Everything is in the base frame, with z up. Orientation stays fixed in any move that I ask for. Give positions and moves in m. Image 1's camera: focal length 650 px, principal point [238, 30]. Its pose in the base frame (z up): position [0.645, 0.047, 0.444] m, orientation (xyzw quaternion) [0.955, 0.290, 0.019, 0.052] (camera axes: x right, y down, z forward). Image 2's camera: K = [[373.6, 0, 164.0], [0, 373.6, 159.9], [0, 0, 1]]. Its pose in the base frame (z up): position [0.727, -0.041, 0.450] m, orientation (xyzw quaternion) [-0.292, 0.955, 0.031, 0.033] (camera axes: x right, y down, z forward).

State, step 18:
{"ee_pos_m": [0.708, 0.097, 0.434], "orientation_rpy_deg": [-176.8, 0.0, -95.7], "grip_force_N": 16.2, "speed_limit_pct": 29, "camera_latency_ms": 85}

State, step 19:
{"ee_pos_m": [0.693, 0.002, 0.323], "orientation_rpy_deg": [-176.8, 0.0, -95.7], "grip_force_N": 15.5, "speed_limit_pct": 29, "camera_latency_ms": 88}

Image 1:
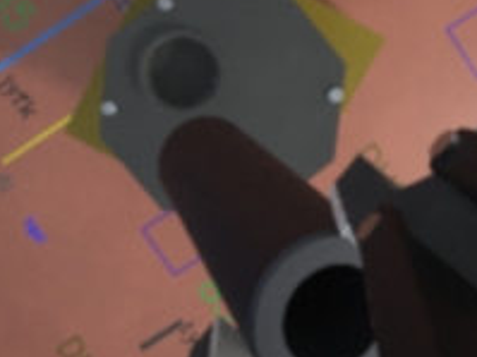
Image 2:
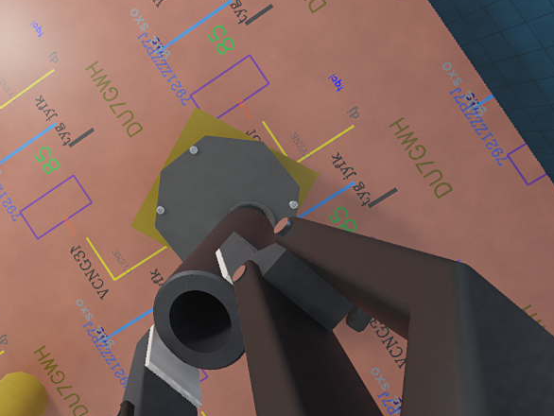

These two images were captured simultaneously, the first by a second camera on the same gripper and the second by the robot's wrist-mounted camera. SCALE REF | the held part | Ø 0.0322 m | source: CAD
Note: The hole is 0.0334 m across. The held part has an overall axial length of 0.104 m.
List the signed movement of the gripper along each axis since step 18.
[-0.015, -0.095, -0.111]

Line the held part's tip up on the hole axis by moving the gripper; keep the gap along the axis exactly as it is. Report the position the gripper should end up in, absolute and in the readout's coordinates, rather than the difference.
[0.672, 0.005, 0.323]
